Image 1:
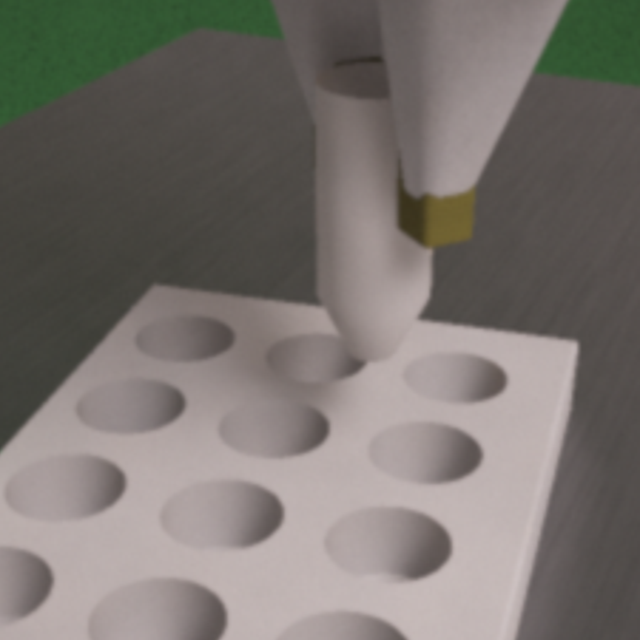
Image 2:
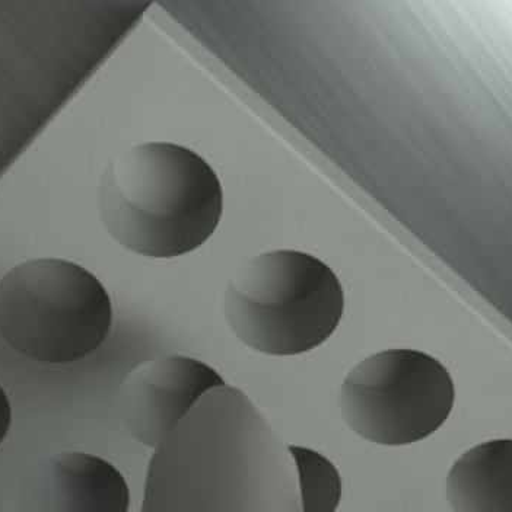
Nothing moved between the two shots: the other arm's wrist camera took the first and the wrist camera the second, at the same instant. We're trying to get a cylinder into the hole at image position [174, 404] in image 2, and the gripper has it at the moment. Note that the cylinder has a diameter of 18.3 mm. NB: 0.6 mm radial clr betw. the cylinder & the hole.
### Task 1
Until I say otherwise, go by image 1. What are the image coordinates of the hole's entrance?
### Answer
[274, 427]
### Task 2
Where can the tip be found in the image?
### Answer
[372, 350]
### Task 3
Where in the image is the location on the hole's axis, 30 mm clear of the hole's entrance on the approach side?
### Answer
[272, 270]
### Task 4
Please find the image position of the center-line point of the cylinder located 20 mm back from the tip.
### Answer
[374, 240]
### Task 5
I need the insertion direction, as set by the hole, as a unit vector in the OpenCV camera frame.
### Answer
[-0.01, 0.86, 0.52]
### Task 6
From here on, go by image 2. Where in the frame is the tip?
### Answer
[222, 408]
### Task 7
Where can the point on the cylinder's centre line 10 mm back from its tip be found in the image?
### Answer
[222, 473]
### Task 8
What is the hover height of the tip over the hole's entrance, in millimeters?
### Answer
15.9
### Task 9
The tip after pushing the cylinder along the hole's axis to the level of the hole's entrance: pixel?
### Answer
[223, 332]
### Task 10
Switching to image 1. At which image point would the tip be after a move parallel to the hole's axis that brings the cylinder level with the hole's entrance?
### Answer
[369, 431]
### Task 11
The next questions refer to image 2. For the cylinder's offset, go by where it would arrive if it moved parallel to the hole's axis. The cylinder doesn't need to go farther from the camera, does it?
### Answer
Yes, it does.
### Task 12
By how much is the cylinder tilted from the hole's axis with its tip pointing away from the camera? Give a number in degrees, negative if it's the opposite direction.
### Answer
-1
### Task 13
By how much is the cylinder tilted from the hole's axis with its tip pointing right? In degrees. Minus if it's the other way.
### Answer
0
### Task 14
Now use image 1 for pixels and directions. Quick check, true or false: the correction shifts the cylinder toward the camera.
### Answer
False
